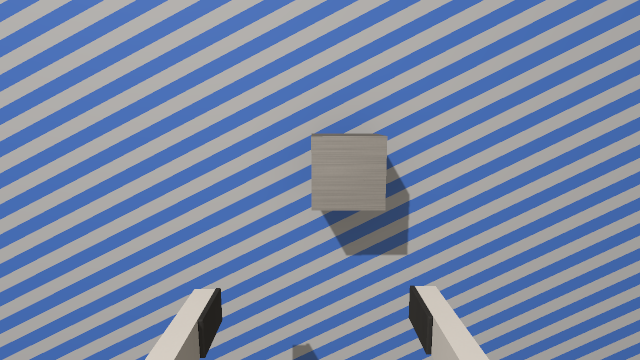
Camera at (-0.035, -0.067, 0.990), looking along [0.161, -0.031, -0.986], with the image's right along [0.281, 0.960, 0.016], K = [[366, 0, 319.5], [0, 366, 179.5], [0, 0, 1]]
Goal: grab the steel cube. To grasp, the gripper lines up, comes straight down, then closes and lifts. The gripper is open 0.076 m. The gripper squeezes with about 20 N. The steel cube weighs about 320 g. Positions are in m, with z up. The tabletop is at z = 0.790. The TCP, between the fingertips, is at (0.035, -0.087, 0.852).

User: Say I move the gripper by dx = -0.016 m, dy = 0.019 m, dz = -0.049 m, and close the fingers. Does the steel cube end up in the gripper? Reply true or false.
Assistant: false
